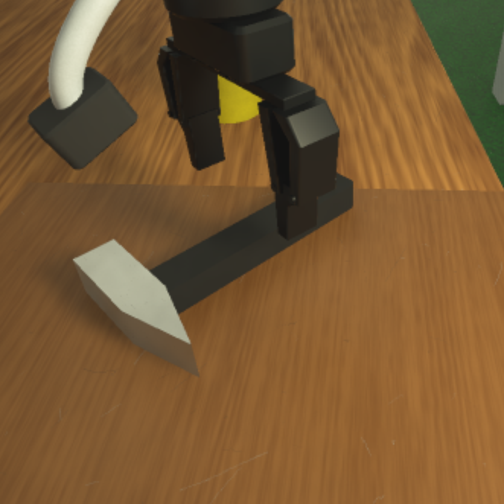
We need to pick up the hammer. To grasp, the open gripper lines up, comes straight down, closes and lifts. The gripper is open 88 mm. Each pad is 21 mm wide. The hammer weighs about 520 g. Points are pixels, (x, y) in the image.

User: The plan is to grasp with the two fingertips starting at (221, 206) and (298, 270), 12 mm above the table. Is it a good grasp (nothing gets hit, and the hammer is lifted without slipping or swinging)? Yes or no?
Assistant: No
